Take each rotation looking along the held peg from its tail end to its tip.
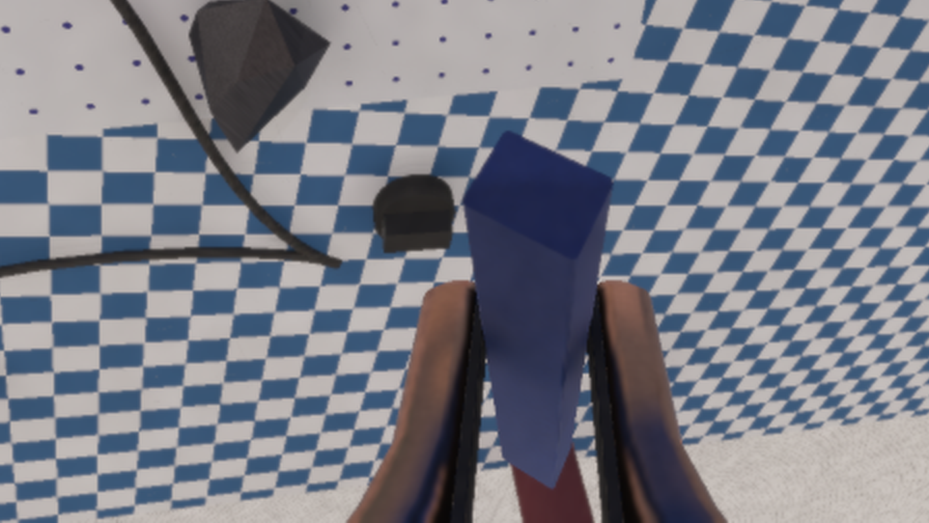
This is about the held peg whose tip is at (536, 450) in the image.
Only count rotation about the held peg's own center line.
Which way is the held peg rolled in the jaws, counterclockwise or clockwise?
clockwise
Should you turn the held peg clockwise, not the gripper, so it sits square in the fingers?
no
